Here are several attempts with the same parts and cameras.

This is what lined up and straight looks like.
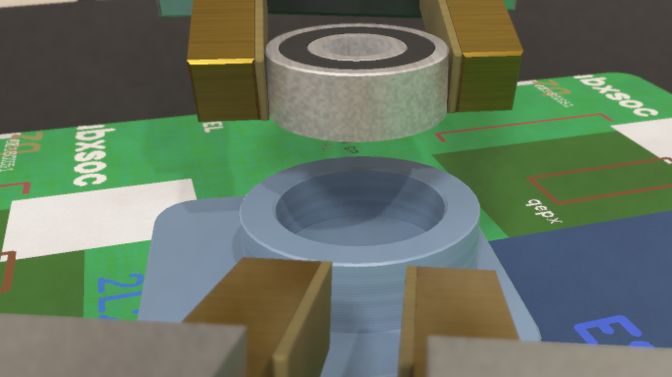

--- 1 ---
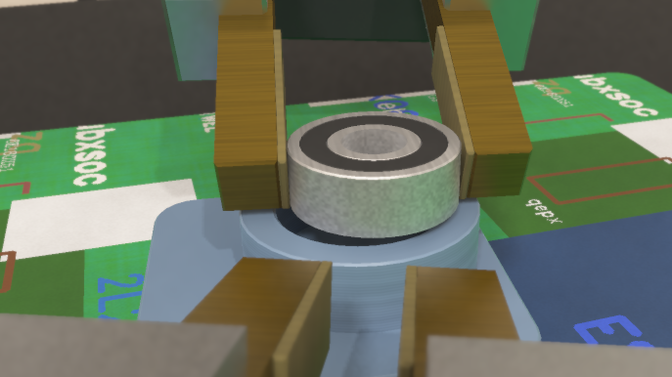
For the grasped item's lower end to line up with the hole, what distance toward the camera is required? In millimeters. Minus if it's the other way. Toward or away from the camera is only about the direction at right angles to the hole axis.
-2
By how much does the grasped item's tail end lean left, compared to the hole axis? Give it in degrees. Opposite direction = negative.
0
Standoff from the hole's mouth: 2 mm

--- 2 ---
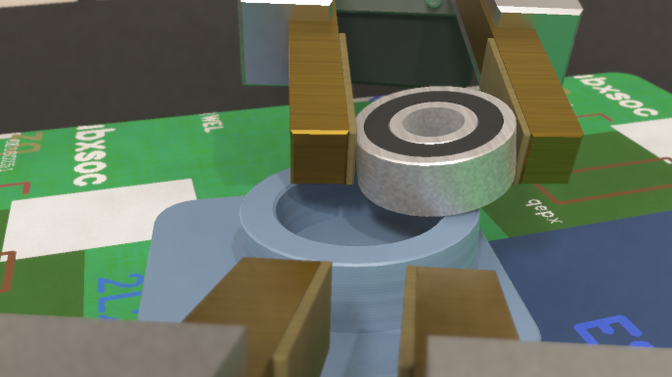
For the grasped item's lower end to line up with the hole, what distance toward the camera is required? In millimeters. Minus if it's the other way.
10
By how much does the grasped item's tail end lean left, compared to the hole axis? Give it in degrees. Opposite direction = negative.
4
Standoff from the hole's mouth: 2 mm

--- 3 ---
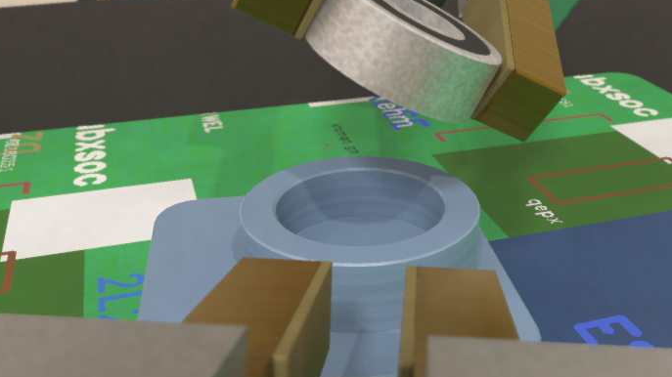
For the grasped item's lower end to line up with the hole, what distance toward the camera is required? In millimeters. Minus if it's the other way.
-3
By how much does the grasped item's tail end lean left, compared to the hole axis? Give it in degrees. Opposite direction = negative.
-27
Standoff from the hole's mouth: 27 mm

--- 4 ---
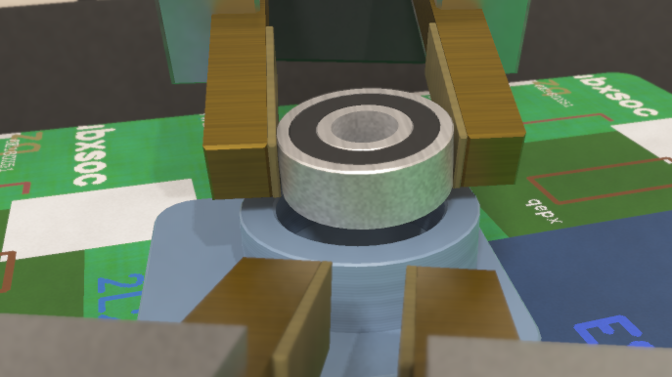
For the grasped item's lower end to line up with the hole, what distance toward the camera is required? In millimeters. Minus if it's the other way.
-2
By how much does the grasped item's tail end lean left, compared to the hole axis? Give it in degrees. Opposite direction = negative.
2
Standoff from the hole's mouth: 6 mm

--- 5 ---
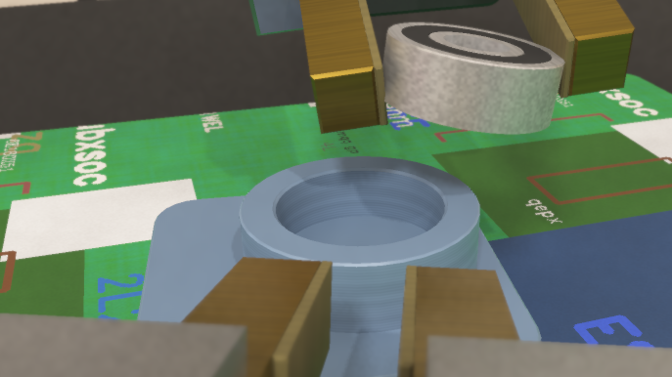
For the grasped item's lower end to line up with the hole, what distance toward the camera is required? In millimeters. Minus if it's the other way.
2
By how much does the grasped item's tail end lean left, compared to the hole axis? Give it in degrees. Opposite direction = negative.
-8
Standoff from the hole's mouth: 20 mm

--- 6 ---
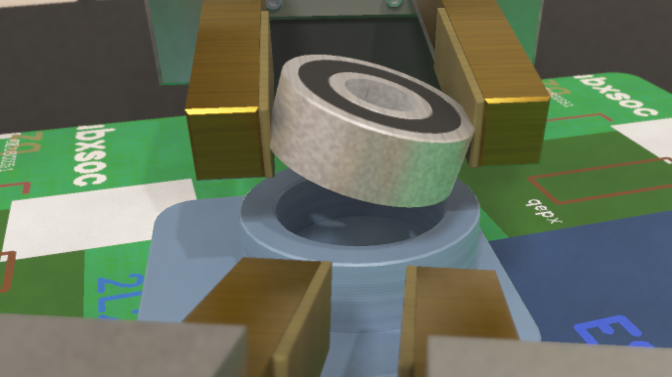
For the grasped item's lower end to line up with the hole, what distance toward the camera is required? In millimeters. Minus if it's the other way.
-15
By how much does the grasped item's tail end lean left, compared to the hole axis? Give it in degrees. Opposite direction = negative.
-17
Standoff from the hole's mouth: 16 mm

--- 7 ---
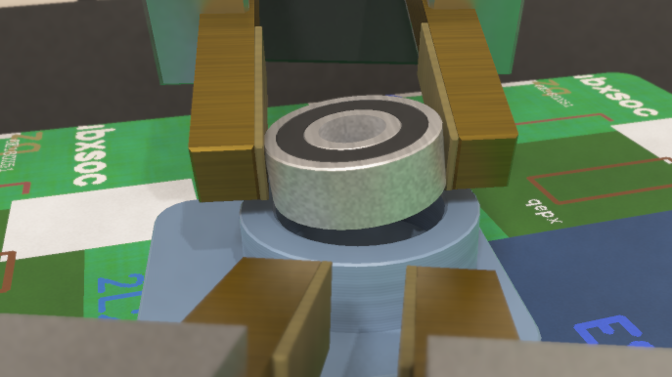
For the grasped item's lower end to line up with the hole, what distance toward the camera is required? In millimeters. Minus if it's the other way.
-4
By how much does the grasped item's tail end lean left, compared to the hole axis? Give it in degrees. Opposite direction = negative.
5
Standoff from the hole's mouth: 6 mm
